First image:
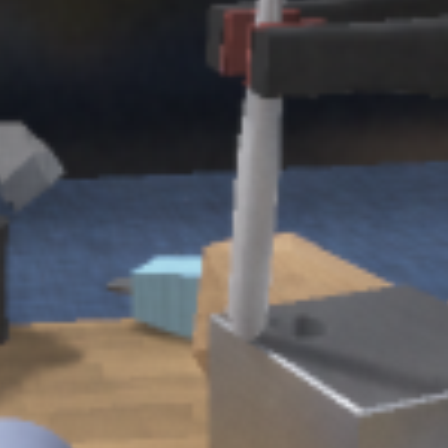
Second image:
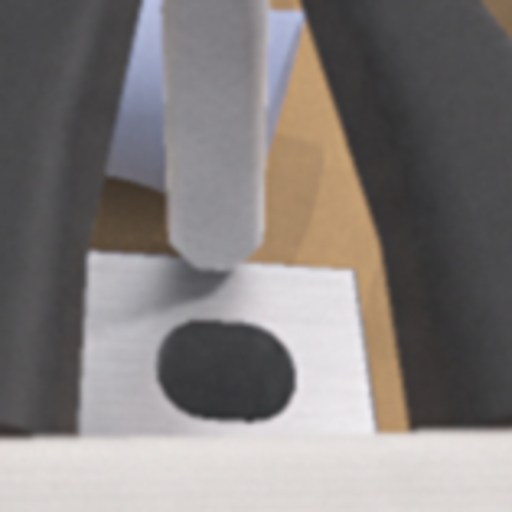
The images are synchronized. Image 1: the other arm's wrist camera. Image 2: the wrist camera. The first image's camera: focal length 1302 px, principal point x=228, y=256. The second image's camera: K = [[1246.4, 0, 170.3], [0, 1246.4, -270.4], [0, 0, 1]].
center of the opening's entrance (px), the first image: x=298, y=326
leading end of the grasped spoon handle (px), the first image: x=245, y=333
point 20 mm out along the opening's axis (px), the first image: x=301, y=236
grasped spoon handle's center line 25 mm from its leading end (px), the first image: x=253, y=223
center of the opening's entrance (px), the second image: x=226, y=369
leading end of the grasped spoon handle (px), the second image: x=216, y=254
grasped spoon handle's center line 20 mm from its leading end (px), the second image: x=215, y=137
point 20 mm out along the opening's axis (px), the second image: x=255, y=254
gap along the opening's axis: 1 mm
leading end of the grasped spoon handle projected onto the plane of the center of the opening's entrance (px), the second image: x=215, y=257
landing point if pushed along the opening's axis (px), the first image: x=245, y=336
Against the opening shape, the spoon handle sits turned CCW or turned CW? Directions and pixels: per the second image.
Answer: CW
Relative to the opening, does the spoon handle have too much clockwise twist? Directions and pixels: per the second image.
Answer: Yes.
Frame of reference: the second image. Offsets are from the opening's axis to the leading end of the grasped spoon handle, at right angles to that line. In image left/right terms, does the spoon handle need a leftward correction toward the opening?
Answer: No
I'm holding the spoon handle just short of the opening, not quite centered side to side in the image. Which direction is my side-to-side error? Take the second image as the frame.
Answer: Leftward.
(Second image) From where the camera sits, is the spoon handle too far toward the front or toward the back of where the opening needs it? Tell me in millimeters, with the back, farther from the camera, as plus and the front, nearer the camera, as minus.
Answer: +13 mm
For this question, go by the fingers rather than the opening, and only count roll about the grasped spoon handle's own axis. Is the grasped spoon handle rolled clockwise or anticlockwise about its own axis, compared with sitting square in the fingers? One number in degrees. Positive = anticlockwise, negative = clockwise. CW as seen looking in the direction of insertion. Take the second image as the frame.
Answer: -3
